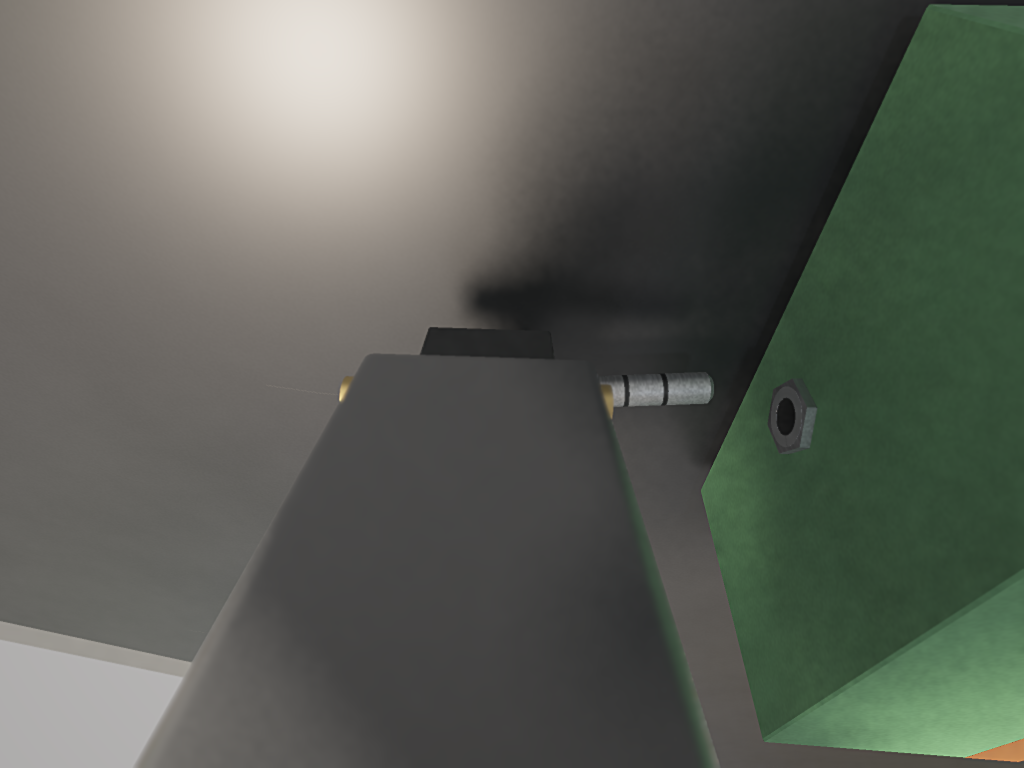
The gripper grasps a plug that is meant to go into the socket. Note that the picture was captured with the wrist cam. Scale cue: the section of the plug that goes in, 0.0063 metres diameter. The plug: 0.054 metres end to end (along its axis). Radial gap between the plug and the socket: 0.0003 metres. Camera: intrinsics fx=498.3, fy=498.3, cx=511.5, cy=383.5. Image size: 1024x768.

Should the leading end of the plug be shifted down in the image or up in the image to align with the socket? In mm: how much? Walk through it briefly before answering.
Leading end at (710, 387), socket at (785, 416)
Gap along the axis ≈ 11.3 mm
Pushed straight in, it lands at (767, 390)
Its miss has a component of 25.3 px up in the image
Scale that way ≈ 5.23 px/mm
Offset = 25.3 / 5.23 = 4.8 mm
So: down, 4.8 mm
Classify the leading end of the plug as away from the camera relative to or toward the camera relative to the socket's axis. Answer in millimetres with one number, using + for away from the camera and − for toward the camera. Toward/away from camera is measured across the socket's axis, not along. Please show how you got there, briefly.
Leading end at (710, 387), socket at (785, 416)
Gap along the axis ≈ 11.3 mm
Pushed straight in, it lands at (767, 390)
Its miss has a component of 19.0 px away from the camera
Scale that way ≈ 2.56 px/mm
Offset = 19.0 / 2.56 = 7.4 mm
So: +7.4
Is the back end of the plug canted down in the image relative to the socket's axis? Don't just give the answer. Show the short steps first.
Leading end at (710, 387)
10 mm back along its center line: (659, 389)
If it were straight, that would be at (659, 385)
The difference has a component of 4.4 px down in the image
At about 4.98 px/mm, that's 4.4 / 4.98 = 0.9 mm
Its back end leans asin(0.9 / 10) = 5° that way, so its leading end points up in the image
So: yes
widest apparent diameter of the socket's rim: 38 px
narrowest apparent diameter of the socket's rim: 19 px
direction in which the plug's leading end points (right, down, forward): [1.00, -0.04, -0.05]
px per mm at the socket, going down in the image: 5.4
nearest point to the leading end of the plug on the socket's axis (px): (723, 413)
